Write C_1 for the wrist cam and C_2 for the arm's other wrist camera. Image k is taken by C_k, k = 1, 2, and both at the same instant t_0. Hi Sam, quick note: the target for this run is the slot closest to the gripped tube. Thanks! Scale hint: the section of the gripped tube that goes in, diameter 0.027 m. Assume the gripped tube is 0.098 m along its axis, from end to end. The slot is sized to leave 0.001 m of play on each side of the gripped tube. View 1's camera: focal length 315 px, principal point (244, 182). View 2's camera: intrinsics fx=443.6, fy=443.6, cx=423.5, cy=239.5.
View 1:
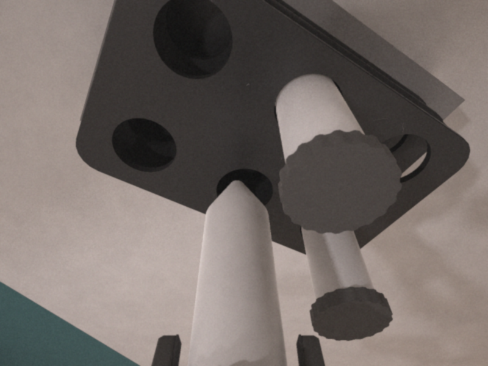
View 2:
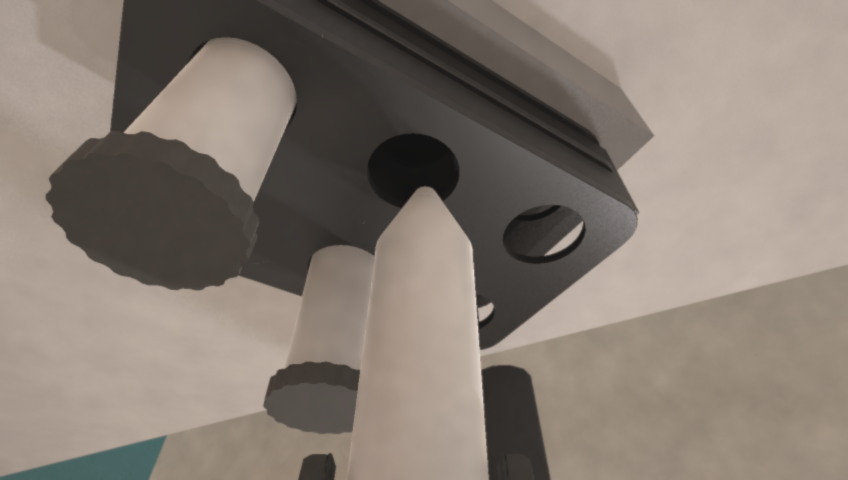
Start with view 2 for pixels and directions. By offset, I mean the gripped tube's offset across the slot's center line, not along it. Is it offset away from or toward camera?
Away

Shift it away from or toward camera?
Toward

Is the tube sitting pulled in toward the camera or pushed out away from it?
Pushed out away from the camera, 5.9 mm.

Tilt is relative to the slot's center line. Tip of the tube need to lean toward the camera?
No

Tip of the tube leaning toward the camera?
Yes

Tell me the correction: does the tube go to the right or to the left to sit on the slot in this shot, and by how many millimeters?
To the left, 3.9 millimeters

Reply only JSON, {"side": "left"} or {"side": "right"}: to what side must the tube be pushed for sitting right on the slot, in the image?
{"side": "left"}

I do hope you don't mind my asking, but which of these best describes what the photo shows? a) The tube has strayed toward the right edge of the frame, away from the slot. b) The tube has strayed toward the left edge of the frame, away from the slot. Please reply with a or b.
a
